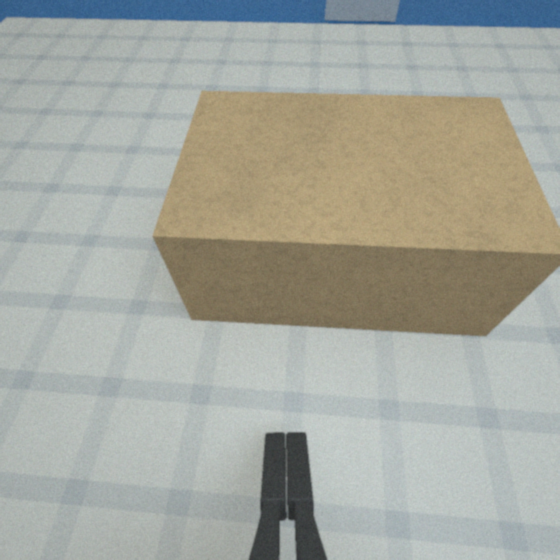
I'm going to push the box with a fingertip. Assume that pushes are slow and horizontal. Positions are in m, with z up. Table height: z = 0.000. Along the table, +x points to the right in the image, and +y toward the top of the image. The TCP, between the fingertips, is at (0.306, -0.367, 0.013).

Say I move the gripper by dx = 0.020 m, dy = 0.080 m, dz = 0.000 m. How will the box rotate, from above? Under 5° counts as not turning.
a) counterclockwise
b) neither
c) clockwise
b
